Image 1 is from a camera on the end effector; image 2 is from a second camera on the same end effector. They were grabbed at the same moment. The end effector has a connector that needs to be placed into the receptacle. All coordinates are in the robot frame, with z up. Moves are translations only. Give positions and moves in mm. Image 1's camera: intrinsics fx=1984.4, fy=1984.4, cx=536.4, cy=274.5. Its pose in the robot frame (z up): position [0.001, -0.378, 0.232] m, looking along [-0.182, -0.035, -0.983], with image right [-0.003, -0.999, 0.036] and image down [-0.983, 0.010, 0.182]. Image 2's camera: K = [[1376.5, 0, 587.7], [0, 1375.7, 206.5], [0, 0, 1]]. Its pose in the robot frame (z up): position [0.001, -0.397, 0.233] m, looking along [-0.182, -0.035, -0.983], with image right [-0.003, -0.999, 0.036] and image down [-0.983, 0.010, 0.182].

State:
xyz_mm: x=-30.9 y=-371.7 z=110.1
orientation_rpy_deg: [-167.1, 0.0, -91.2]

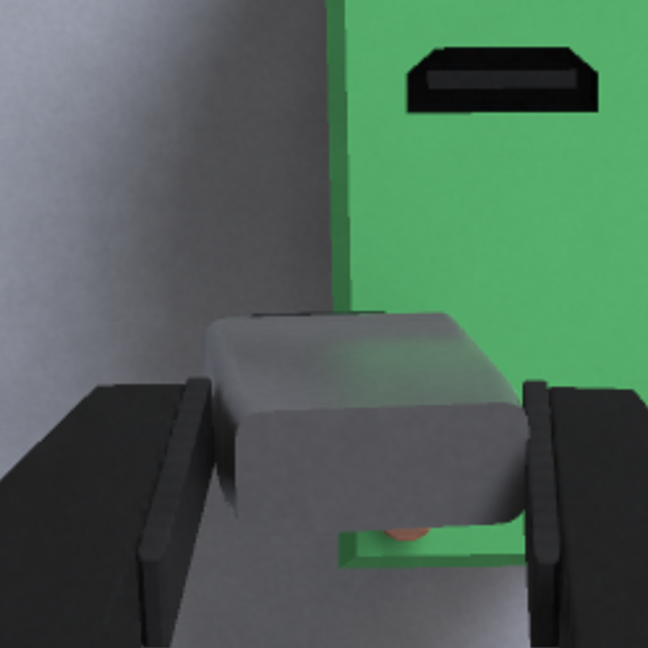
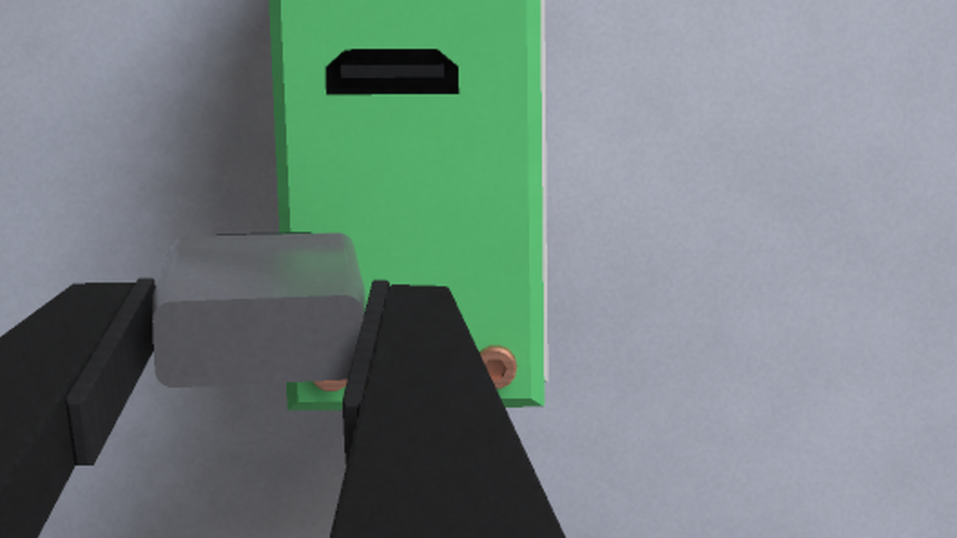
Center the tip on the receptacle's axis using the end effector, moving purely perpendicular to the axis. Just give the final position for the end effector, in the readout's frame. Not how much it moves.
x=-11.6 y=-385.7 z=110.1
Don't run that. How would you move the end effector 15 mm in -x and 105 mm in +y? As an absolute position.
x=-45.9 y=-266.7 z=110.1
